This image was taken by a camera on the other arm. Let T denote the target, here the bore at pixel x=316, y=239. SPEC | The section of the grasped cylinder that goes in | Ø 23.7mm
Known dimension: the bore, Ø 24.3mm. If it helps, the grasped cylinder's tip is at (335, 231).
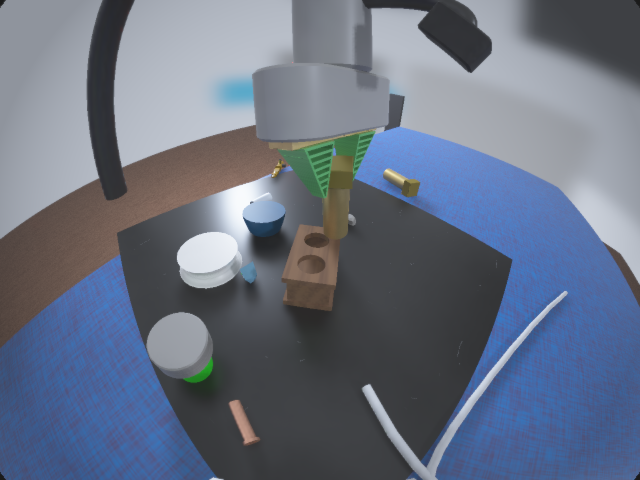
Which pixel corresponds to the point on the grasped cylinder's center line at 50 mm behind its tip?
(335, 188)
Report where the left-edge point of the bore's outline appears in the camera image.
(304, 238)
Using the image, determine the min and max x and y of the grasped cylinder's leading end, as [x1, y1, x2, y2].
[325, 224, 346, 239]
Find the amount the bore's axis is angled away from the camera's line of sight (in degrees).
53°
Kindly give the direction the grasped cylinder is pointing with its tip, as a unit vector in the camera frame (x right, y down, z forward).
[0.04, 0.71, 0.70]
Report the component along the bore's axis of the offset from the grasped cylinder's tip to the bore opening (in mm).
6 mm
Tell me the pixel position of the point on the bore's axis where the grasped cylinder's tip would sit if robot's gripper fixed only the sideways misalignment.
(317, 235)
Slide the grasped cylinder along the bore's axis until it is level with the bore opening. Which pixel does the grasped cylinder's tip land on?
(334, 236)
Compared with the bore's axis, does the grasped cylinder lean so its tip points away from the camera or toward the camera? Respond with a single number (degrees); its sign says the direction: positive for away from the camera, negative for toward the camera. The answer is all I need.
9
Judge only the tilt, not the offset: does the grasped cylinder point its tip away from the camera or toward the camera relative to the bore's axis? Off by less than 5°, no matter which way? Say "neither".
away
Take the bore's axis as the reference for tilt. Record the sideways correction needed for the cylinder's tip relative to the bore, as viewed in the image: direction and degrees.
Left, 6°
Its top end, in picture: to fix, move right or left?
right
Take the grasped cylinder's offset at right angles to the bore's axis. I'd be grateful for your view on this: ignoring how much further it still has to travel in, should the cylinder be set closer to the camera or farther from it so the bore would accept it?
closer
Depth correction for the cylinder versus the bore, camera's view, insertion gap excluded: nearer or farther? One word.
nearer
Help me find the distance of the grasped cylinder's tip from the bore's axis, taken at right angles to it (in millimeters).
19 mm
